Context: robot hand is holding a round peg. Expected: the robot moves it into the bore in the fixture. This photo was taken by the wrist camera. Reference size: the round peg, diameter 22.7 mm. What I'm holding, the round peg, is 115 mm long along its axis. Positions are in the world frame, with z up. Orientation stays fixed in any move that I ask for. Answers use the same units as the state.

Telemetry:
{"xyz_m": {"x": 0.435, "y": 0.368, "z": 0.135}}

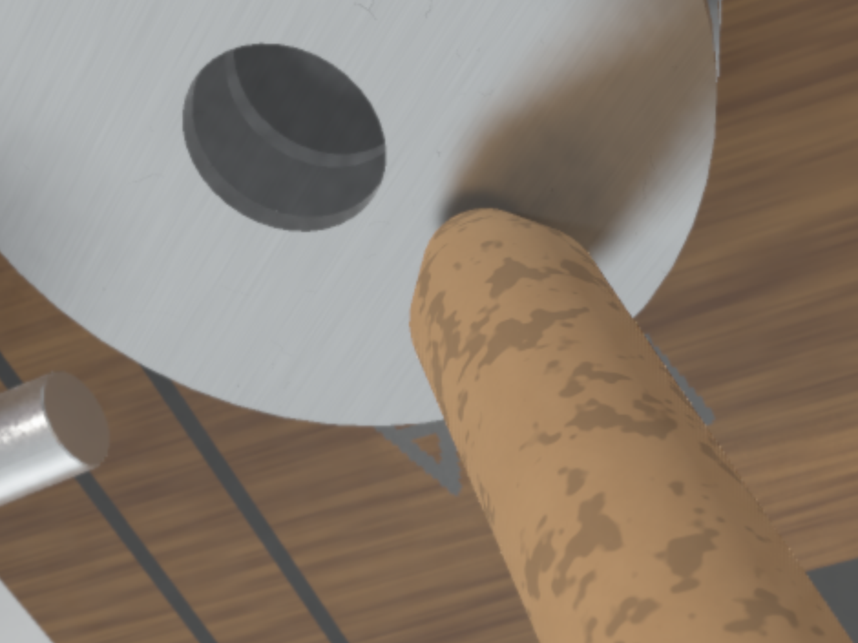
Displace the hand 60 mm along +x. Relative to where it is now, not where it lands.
{"x": 0.060, "y": 0.000, "z": 0.000}
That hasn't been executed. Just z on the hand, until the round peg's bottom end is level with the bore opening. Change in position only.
{"x": 0.000, "y": 0.000, "z": -0.003}
